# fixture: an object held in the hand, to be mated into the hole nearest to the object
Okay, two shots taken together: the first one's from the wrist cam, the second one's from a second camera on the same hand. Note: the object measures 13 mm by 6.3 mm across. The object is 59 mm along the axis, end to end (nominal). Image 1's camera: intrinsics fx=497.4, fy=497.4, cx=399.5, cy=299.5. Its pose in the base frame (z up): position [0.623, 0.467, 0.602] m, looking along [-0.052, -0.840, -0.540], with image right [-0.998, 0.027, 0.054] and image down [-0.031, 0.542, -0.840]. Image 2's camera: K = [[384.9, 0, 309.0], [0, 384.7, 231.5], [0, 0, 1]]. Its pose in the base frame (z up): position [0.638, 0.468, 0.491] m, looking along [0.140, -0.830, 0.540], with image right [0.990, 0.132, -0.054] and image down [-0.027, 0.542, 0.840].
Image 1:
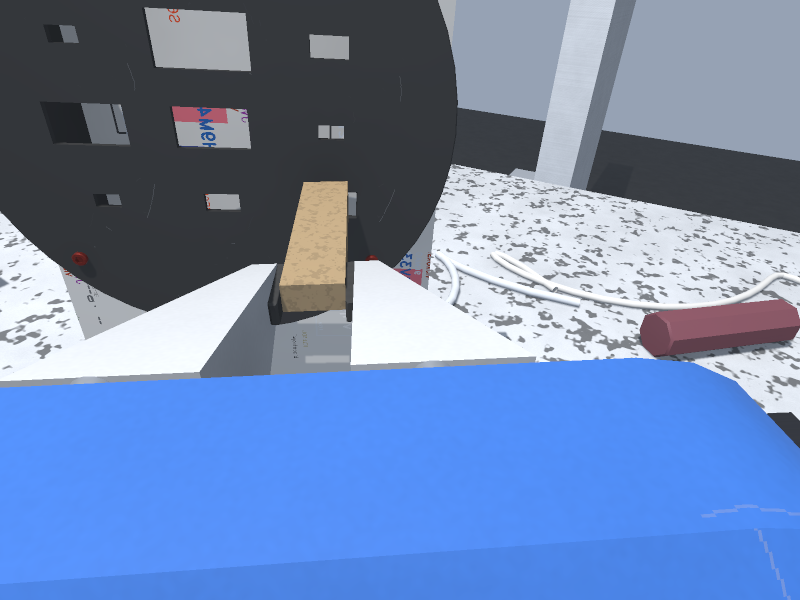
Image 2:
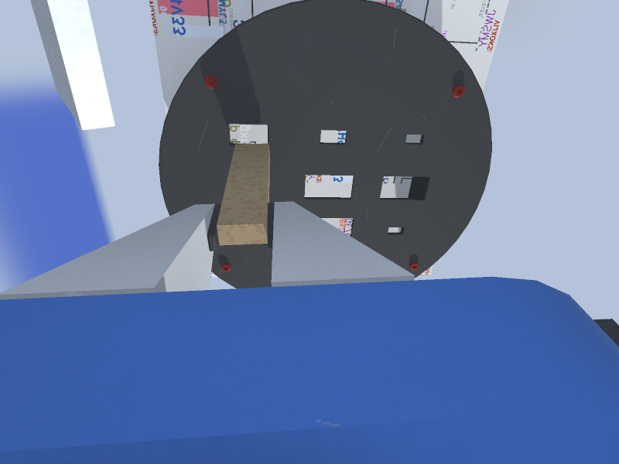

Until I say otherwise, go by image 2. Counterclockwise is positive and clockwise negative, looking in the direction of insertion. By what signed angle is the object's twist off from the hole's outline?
+3°
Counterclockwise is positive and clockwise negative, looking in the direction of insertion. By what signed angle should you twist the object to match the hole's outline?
-3°
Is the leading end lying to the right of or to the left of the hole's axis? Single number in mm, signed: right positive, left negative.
+2.4
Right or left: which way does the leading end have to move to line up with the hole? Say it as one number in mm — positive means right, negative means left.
-2.4
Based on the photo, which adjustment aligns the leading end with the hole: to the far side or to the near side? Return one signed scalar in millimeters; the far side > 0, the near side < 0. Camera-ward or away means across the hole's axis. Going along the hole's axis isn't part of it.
-5.2
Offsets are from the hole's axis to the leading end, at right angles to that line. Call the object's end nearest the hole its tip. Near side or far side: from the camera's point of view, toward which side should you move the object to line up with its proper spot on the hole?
Near side
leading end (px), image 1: (326, 191)
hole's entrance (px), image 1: (332, 205)
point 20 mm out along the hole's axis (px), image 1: (330, 232)
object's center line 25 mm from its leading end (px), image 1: (322, 226)
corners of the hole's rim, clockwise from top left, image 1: (308, 192), (356, 193), (356, 217), (309, 216)
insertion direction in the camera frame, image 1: [-0.08, -0.54, 0.84]
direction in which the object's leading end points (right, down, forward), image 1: [-0.08, -0.54, 0.84]
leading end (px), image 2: (252, 151)
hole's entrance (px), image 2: (248, 135)
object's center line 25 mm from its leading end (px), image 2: (249, 178)
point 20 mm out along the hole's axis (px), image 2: (245, 154)
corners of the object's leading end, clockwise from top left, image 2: (235, 144), (269, 143), (269, 158), (236, 159)
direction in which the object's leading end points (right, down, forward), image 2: [-0.08, -0.54, 0.84]
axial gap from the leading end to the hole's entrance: 3.0 mm
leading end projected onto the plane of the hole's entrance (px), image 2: (253, 148)
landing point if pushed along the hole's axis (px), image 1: (326, 188)
